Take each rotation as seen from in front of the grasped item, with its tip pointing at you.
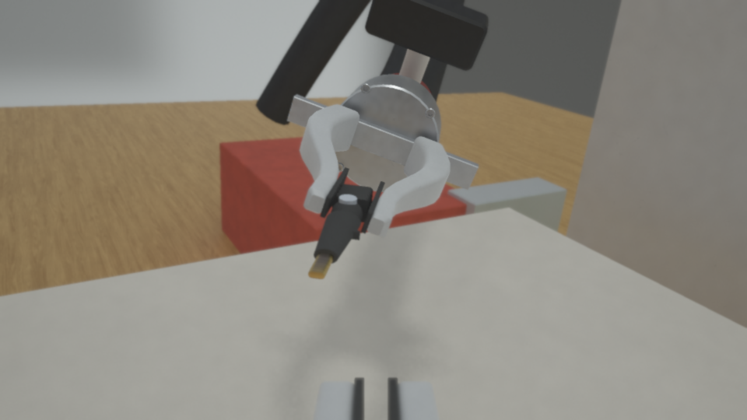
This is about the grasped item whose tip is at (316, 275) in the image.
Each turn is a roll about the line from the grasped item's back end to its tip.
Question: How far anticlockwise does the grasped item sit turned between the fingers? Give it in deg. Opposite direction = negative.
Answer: +15
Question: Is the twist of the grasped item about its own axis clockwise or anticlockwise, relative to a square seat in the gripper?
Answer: anticlockwise
